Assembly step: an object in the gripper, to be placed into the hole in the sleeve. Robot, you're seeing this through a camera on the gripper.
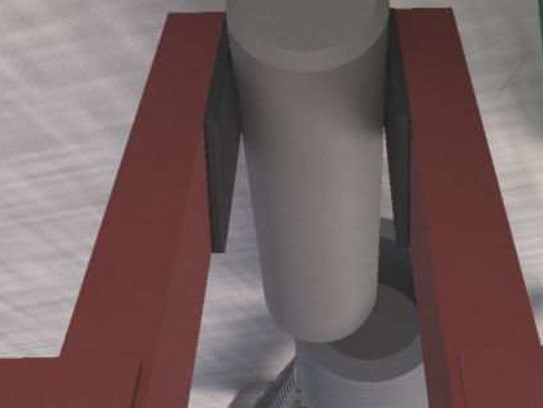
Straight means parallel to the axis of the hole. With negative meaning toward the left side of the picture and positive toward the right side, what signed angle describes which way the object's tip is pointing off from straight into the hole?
-2°
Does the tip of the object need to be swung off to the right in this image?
Yes.
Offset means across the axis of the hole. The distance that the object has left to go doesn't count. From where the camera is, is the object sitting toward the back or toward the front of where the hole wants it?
back
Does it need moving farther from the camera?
No.
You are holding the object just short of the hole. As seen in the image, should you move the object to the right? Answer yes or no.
Yes
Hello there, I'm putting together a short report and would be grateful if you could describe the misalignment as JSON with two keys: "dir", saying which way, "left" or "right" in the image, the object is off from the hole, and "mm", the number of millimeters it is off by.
{"dir": "left", "mm": 10.3}
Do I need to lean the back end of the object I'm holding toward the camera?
Yes.
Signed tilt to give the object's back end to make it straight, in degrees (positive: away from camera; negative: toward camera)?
-4°
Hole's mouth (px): (369, 295)
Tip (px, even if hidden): (320, 289)
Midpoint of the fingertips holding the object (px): (311, 65)
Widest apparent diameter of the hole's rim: 125 px
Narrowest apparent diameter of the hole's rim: 123 px
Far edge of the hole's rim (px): (362, 235)
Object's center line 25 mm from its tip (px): (318, 235)
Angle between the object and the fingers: 63 degrees
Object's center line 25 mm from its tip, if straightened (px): (314, 245)
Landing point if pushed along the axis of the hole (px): (321, 295)
